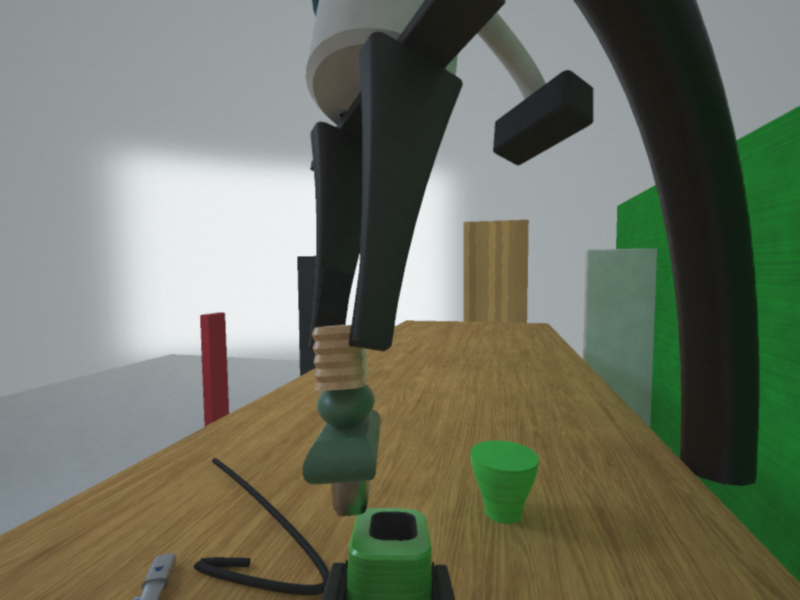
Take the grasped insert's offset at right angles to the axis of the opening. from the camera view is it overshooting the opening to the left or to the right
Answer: to the left
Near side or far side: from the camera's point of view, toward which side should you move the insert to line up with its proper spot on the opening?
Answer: Near side
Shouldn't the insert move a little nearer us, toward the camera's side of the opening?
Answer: Yes
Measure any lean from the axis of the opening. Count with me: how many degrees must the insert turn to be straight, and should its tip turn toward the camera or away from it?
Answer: 5 degrees, toward the camera.
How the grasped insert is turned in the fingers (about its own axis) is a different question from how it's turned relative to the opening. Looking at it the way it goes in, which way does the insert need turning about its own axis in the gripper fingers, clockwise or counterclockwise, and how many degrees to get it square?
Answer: 29° counterclockwise
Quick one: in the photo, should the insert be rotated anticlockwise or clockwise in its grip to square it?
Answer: It should be rotated anticlockwise in its grip.
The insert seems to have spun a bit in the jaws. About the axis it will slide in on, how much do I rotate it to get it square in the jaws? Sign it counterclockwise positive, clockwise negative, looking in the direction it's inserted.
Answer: 29°
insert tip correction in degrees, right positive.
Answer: -6
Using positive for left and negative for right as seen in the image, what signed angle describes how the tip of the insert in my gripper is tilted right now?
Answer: -6°
